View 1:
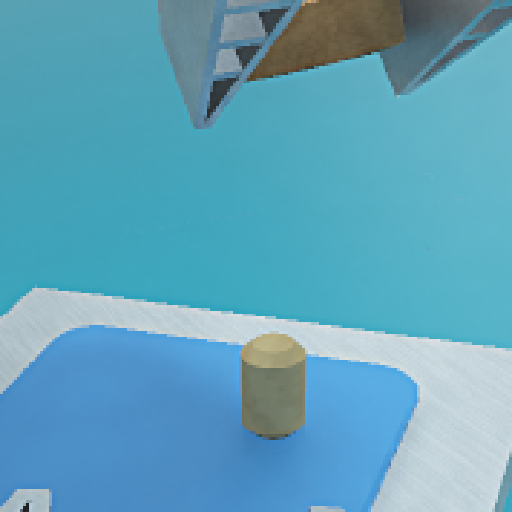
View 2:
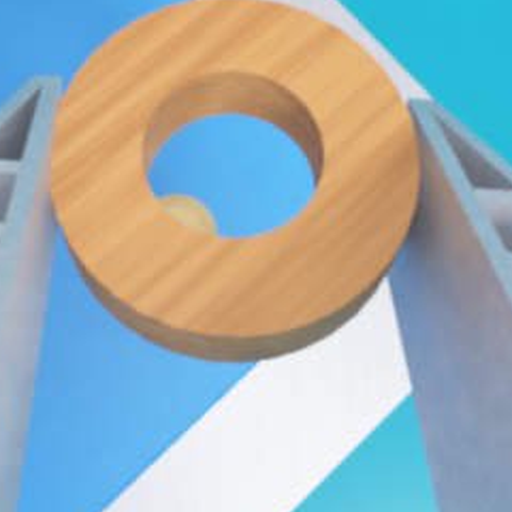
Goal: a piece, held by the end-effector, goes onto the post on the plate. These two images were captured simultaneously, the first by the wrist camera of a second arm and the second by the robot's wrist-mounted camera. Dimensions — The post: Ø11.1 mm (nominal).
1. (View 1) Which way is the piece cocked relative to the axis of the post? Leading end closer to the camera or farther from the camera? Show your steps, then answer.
If it were straight, the piece would be seen about 75° from end-on
It's seen about 86° from end-on
Its tail end leans 86 - 75 = 11° farther from the camera, so its leading end points closer to the camera
Final answer: closer
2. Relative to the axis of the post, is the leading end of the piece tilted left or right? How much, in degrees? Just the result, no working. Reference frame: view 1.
right, 10°
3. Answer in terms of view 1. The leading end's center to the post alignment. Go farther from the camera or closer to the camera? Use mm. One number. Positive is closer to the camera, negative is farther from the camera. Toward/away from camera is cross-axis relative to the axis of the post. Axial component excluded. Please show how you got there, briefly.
Leading end at [297, 63], post at [273, 342]
Gap along the axis ≈ 46.5 mm
Pushed straight on, it lands at [293, 337]
Its miss has a component of 4.6 px farther from the camera
Scale that way ≈ 2.75 px/mm
Offset = 4.6 / 2.75 = 1.7 mm
Final answer: +1.7
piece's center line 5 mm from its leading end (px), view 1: [291, 29]
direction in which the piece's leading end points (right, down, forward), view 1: [0.22, 0.93, 0.31]
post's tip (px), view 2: [177, 233]
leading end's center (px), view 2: [230, 189]
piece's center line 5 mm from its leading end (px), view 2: [231, 167]
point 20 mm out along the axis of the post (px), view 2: [181, 217]
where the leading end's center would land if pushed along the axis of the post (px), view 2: [205, 236]
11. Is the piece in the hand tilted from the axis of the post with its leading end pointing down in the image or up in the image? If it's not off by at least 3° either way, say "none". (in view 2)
down
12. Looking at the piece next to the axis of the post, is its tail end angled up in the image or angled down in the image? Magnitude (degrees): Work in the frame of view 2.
up, 15°
